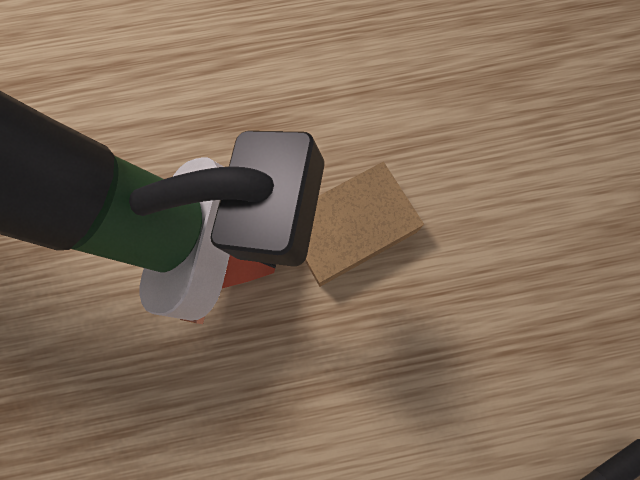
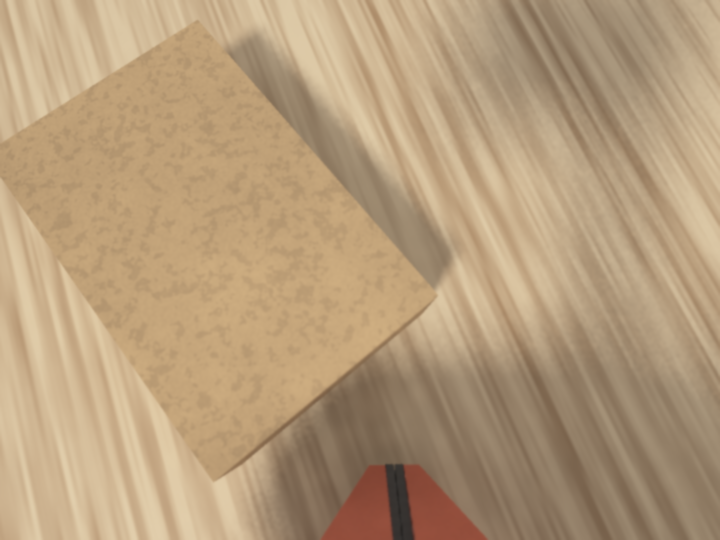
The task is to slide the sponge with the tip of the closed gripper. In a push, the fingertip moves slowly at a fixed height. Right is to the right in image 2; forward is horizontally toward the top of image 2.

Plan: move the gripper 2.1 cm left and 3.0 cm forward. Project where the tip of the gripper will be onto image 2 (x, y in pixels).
(305, 359)

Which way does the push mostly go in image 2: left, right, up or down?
up

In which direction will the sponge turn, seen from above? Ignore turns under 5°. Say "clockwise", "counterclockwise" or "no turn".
no turn

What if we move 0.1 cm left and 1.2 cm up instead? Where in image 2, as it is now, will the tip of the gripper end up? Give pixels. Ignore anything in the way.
(394, 501)

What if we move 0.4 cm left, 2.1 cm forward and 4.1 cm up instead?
(386, 399)

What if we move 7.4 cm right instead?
(701, 489)

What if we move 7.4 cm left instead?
(76, 491)

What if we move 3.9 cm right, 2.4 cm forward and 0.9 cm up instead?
(564, 383)
